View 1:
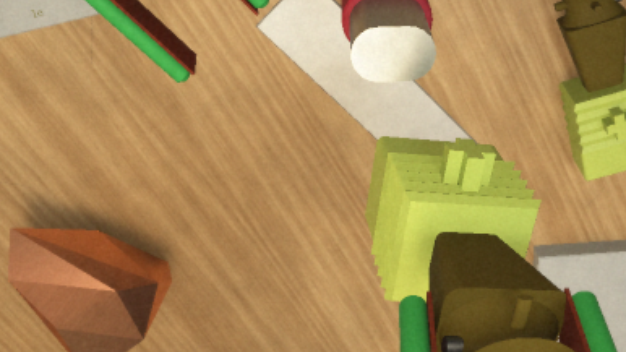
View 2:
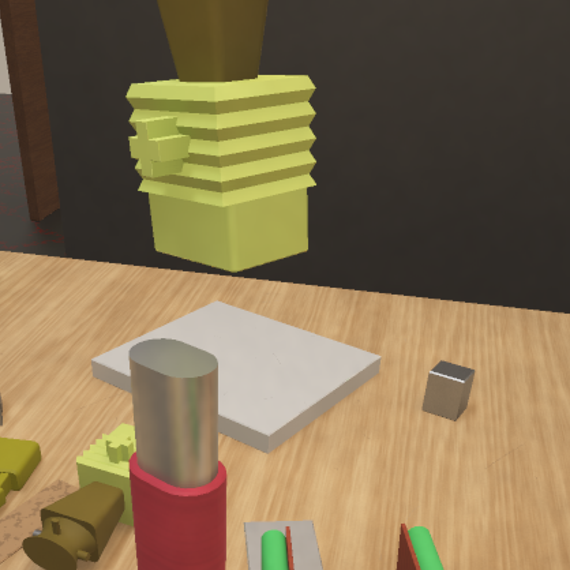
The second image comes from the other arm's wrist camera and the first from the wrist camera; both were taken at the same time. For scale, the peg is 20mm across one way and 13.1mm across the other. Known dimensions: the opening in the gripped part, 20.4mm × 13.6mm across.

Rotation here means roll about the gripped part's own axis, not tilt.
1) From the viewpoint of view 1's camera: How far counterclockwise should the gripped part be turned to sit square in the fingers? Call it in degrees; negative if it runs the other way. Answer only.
10
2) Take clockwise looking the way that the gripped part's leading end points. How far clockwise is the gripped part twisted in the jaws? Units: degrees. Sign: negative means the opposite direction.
10
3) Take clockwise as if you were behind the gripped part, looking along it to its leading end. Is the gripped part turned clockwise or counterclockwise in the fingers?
clockwise
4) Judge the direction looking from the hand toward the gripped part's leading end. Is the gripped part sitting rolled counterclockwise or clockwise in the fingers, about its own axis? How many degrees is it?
clockwise, 10°
